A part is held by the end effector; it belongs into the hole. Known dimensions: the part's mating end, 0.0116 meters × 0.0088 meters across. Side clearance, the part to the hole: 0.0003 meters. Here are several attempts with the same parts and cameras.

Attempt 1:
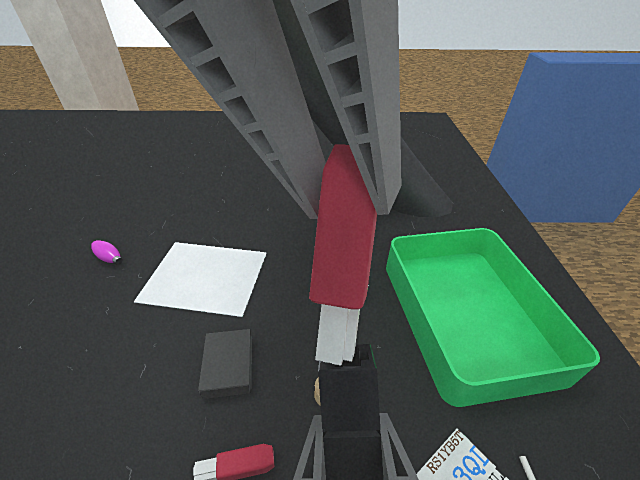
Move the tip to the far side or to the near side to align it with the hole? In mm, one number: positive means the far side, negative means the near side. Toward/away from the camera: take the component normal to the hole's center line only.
+0.8
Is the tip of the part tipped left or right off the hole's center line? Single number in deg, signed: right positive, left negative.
-10

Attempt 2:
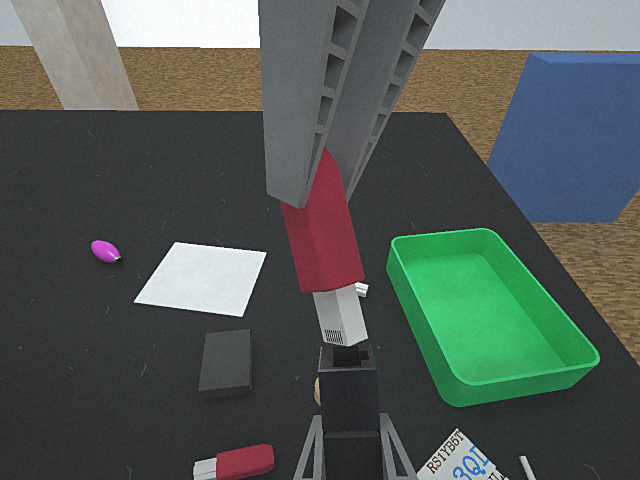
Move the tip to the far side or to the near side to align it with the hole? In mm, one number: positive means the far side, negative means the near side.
-2.0
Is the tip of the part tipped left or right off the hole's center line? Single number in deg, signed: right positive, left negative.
+9

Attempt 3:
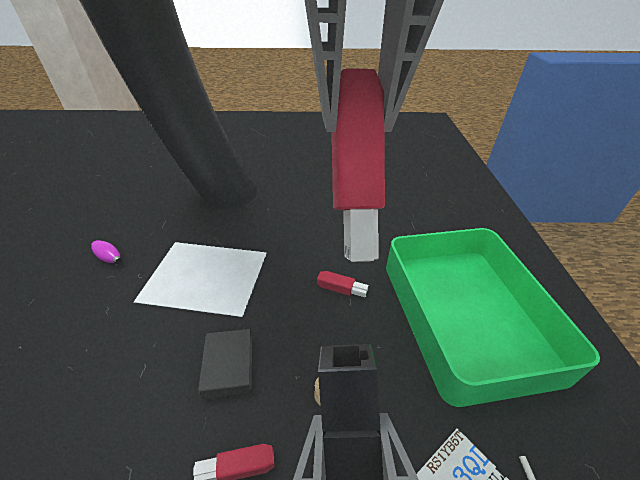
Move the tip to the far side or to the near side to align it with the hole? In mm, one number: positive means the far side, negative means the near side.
-14.1
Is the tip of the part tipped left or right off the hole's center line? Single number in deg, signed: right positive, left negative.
-3

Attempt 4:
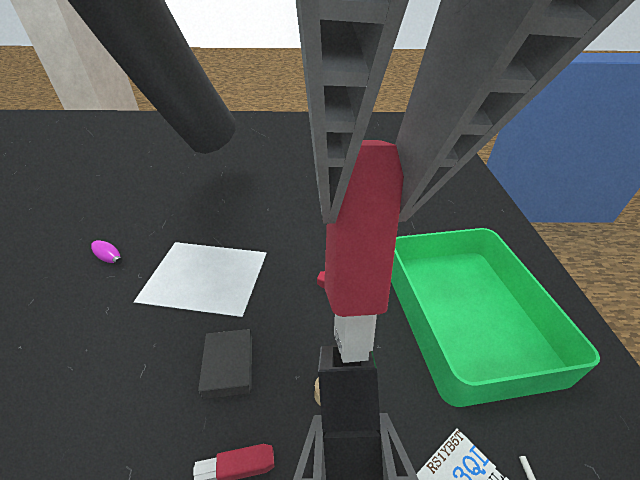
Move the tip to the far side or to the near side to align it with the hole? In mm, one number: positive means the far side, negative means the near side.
-0.9
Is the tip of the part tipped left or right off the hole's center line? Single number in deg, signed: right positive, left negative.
-7

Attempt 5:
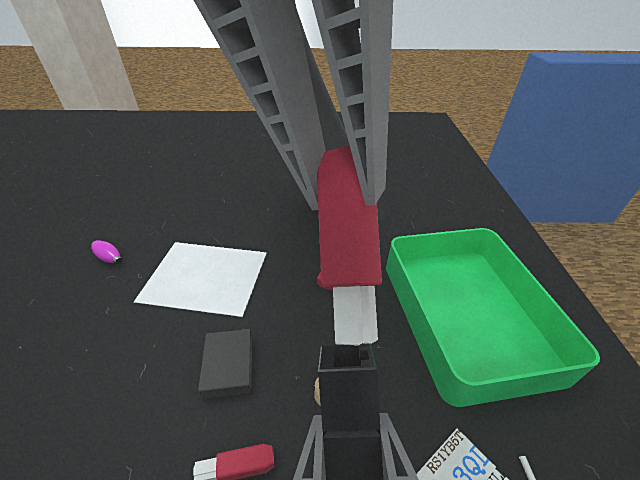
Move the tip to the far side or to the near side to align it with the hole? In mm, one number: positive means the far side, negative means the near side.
-2.0
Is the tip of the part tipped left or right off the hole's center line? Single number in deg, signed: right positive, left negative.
-1

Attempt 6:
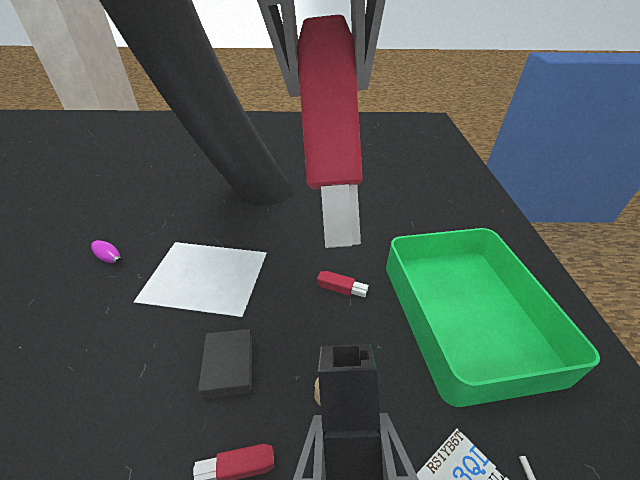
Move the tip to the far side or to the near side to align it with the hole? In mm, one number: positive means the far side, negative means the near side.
0.0
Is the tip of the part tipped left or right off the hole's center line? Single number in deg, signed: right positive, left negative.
0

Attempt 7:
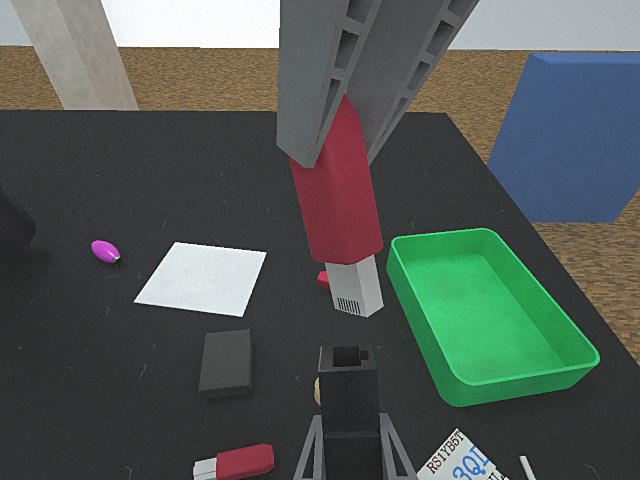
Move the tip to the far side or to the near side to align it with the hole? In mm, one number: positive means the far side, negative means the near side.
-1.2
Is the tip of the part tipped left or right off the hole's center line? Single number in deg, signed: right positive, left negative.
+8

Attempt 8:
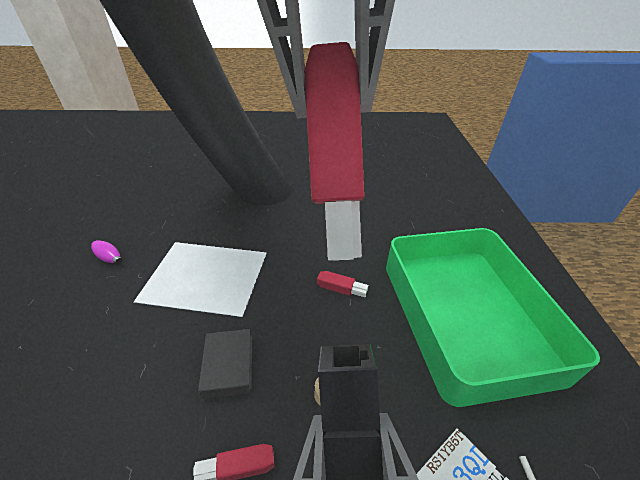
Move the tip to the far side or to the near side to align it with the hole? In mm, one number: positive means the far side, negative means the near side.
-3.4
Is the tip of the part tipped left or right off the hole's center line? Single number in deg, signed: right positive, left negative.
-1
